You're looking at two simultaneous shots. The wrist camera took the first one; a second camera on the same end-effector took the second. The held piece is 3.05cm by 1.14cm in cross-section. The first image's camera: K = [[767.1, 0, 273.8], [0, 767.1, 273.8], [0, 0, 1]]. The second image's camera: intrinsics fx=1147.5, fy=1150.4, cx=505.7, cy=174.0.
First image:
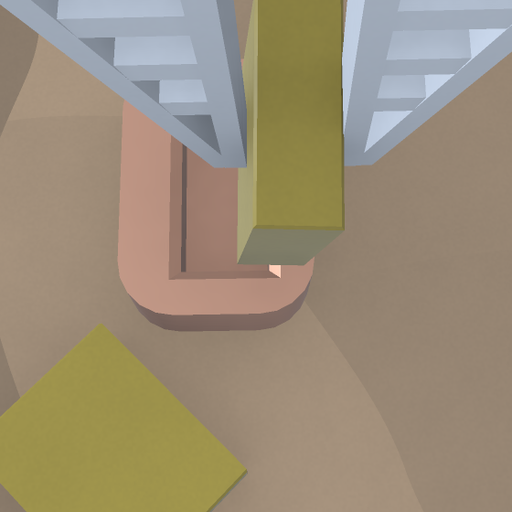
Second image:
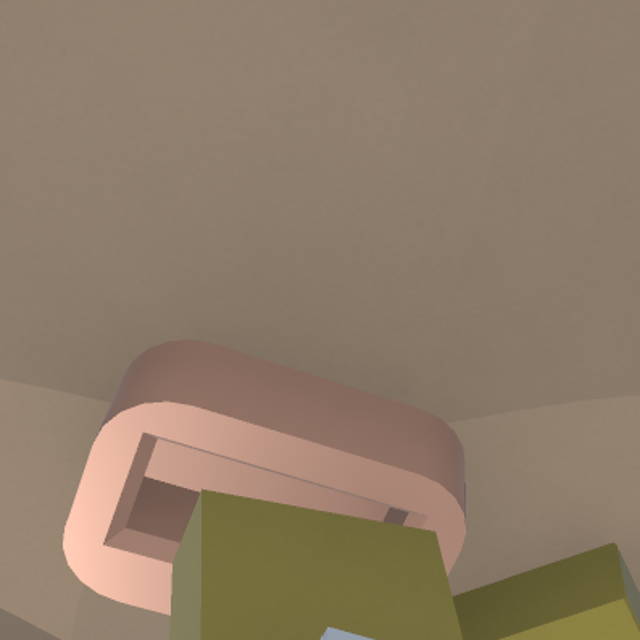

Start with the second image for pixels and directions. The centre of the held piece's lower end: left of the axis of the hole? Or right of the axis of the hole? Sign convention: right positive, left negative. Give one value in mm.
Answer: 6
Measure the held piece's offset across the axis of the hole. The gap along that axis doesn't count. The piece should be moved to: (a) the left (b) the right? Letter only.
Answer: a
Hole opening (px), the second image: (265, 530)
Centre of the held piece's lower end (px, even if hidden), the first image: (270, 177)
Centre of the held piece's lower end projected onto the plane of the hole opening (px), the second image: (315, 493)
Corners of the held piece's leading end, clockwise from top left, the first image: (241, 93), (301, 95), (301, 263), (239, 262)
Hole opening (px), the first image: (224, 177)
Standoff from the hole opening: 10 mm
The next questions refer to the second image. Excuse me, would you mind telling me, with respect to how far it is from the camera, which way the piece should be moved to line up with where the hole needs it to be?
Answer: Farther from the camera
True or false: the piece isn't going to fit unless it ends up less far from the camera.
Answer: False
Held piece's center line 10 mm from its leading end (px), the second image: (313, 603)
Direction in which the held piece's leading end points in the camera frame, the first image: [-0.10, 0.11, 0.99]
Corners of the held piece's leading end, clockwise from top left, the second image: (204, 490), (430, 531), (400, 593), (176, 558)
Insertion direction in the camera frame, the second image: [-0.05, -0.42, 0.91]
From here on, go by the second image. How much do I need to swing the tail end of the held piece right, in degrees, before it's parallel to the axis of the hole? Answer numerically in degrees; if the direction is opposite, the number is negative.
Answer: -10
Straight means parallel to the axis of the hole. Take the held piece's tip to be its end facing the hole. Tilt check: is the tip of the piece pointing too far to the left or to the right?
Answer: left
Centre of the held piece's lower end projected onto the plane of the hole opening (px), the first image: (269, 198)
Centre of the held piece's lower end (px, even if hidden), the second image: (307, 544)
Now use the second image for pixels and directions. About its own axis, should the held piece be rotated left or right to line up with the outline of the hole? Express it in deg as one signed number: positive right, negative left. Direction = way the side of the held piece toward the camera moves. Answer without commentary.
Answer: -1
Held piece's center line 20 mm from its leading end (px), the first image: (283, 146)
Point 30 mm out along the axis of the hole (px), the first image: (217, 97)
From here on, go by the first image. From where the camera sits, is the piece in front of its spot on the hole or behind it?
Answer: in front
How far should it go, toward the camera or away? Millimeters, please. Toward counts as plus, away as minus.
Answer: -4 mm
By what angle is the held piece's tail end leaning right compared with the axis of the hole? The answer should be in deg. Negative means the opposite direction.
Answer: 4
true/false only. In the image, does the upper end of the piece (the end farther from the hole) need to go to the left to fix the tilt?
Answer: true
